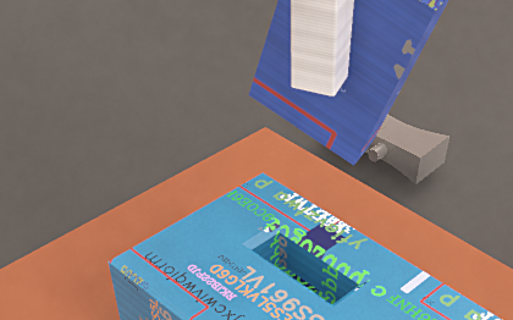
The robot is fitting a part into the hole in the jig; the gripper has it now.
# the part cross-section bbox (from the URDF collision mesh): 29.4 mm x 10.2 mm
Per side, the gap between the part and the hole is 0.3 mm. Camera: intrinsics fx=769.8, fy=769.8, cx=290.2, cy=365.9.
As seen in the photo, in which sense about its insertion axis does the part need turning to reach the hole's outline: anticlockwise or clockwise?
clockwise
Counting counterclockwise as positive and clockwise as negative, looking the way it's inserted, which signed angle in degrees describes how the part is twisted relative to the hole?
16°
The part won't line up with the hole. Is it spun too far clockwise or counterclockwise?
It's spun 16° too far counterclockwise.
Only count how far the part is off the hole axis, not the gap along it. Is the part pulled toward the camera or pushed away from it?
pushed
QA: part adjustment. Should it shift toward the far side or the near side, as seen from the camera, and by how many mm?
Near side, 6 mm
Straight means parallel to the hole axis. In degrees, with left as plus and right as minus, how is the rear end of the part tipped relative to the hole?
-15°
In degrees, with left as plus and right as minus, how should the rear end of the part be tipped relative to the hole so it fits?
+15°
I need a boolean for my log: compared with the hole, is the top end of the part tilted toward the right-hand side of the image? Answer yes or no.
yes
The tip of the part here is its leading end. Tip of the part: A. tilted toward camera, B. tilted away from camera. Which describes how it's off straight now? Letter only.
B
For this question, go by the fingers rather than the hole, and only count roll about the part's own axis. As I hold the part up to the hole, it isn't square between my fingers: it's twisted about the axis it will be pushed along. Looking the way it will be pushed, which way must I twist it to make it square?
Counterclockwise
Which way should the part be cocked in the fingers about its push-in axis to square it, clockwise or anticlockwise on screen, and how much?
anticlockwise, 6°
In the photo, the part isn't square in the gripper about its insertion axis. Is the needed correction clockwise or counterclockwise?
Counterclockwise
